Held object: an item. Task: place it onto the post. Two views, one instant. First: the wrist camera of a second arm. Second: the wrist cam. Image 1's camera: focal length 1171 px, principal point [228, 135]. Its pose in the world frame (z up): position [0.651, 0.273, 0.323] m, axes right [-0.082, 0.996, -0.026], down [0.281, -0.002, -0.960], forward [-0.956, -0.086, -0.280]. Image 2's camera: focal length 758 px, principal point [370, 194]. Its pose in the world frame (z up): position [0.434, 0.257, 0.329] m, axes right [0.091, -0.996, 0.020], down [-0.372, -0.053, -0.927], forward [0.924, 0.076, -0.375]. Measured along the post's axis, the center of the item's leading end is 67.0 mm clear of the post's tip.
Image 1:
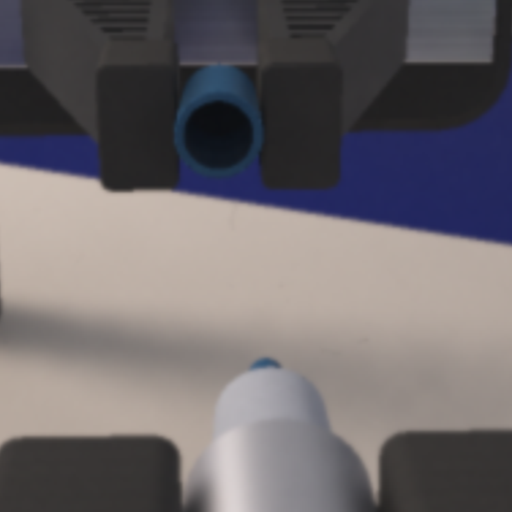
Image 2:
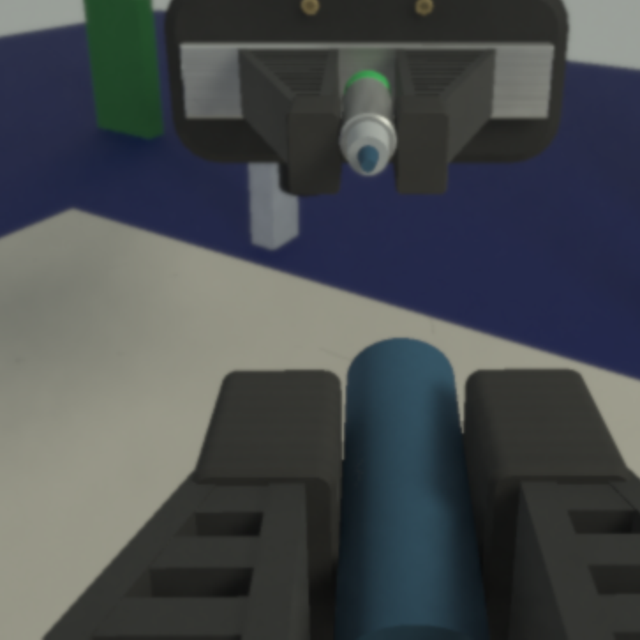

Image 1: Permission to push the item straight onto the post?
Not yet. Swing the item's tail end 7° to the near side, pivoting on its leading end. Move the item 3.3 mm right and 1.5 mm to the near side. Then slide it straight on.
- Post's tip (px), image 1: [266, 373]
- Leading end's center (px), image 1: [218, 135]
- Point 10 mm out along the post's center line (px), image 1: [260, 315]
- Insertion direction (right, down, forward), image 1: [0.02, 0.30, -0.95]
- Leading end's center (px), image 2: [400, 378]
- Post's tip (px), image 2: [368, 166]
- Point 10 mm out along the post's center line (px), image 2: [368, 184]
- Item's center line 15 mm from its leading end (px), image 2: [405, 491]
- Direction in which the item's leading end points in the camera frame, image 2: [0.01, -0.47, 0.88]
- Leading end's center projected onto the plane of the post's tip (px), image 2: [385, 174]
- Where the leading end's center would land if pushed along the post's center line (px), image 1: [224, 393]
